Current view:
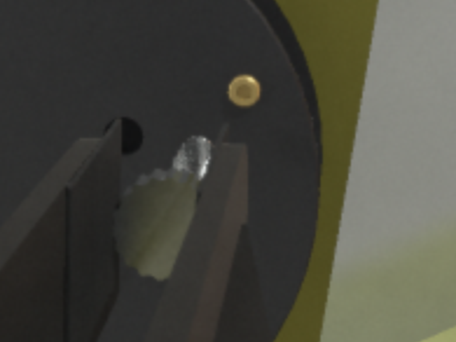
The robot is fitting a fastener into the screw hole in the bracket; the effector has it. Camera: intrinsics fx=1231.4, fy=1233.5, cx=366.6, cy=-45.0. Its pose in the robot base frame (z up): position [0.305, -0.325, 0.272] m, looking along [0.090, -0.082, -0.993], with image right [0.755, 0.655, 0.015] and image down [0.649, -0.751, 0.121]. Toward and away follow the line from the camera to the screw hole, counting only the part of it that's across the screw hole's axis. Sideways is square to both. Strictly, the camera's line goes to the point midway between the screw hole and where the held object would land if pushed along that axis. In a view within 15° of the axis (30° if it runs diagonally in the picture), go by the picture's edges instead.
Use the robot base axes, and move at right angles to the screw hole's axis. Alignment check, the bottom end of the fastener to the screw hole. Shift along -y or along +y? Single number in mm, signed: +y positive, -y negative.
-7.7

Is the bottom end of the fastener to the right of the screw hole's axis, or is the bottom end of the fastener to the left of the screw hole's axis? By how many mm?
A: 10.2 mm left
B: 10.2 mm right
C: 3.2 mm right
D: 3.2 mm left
B

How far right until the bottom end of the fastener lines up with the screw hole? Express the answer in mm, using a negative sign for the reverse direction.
-10.2

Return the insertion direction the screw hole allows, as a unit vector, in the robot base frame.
[0.00, 0.00, -1.00]

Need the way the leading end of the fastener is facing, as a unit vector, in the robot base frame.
[0.00, 0.00, -1.00]

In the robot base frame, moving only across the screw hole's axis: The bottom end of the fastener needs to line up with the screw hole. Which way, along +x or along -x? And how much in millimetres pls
-x, 8.8 mm

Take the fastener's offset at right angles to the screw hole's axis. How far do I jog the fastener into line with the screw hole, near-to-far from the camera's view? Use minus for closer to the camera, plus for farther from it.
+5.8 mm

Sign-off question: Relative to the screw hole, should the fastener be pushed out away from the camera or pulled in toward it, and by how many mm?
Out away from the camera, 5.8 mm
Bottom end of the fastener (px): (197, 153)
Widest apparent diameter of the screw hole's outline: 40 px
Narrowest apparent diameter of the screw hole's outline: 39 px
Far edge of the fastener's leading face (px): (189, 168)
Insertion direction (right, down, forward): [-0.01, -0.12, 0.99]
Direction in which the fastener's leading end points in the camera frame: [-0.01, -0.12, 0.99]
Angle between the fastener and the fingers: 0.0°
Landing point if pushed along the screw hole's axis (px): (205, 136)
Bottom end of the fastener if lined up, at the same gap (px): (111, 153)
